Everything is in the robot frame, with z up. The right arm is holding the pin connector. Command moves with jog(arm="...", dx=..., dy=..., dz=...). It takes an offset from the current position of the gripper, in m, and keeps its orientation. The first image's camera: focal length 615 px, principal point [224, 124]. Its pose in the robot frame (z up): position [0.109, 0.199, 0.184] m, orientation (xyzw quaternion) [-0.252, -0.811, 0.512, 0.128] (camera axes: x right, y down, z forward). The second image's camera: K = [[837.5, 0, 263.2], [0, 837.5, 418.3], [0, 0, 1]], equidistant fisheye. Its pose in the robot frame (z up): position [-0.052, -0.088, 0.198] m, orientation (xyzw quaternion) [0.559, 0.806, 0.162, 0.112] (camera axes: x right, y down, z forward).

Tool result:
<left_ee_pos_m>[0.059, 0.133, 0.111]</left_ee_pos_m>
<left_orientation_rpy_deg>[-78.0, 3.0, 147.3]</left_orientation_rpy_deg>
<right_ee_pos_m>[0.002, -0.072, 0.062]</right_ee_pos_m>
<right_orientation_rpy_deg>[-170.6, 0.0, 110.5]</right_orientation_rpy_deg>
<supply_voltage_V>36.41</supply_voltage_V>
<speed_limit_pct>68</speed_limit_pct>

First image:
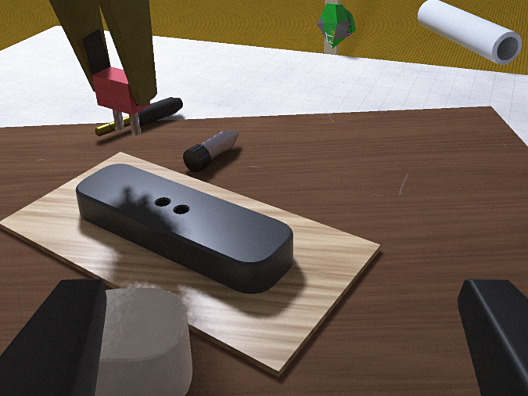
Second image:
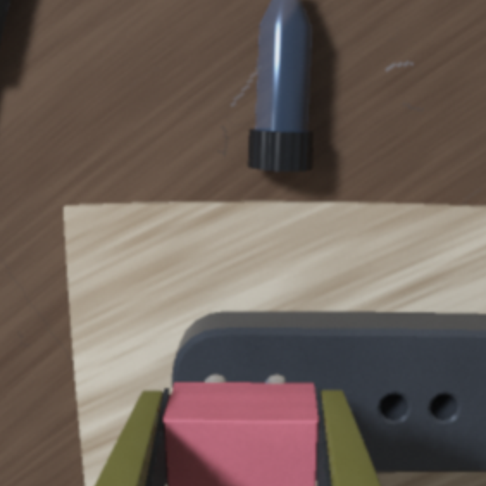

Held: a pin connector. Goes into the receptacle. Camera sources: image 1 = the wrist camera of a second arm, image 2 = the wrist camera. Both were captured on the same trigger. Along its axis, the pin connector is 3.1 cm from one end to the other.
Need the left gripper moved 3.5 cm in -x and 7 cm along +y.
jog(arm="left", dx=-0.035, dy=0.070, dz=0.000)

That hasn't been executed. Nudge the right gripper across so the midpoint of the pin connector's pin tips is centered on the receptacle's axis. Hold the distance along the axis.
jog(arm="right", dx=-0.001, dy=0.042, dz=0.000)
